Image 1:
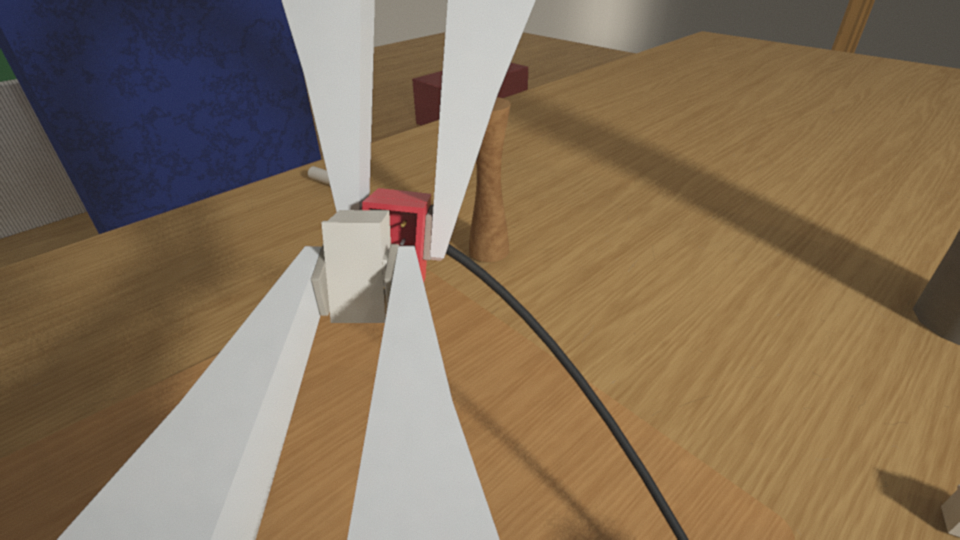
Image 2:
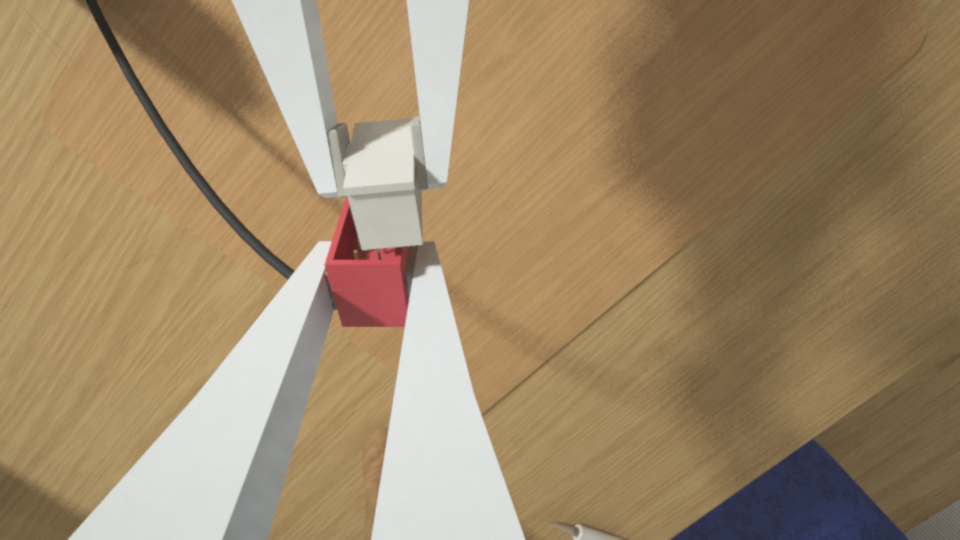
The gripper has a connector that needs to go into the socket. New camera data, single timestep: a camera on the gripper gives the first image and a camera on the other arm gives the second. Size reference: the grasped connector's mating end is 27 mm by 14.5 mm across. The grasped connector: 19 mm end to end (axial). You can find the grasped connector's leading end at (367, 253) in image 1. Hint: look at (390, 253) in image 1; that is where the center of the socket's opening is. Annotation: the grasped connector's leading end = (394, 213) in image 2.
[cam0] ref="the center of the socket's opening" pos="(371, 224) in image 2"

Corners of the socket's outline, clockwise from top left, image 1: (368, 207), (417, 213), (412, 296), (365, 292)
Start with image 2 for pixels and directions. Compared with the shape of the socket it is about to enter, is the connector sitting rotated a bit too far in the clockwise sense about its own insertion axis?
No
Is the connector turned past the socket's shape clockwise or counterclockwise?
counterclockwise
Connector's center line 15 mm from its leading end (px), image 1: (357, 270)
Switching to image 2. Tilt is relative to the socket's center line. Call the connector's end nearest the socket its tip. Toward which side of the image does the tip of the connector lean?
Right
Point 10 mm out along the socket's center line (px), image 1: (384, 263)
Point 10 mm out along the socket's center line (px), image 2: (365, 193)
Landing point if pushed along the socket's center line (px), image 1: (369, 250)
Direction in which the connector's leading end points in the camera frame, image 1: [-0.03, -0.33, 0.94]
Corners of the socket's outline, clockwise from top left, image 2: (352, 194), (405, 194), (393, 259), (332, 259)
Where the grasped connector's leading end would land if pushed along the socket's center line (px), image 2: (395, 225)
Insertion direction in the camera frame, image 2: [0.00, 0.72, 0.69]
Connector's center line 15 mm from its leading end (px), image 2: (384, 163)
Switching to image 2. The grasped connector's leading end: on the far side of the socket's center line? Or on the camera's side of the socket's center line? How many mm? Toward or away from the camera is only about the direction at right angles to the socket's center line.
Camera's side, 2.0 mm
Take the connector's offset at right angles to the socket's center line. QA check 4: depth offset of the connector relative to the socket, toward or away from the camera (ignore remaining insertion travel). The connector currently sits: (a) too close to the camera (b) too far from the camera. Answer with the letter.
a
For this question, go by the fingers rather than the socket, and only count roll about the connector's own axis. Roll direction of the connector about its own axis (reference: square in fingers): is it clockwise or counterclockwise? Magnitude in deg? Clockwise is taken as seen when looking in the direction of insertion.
0°
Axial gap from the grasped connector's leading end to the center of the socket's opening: 4.0 mm
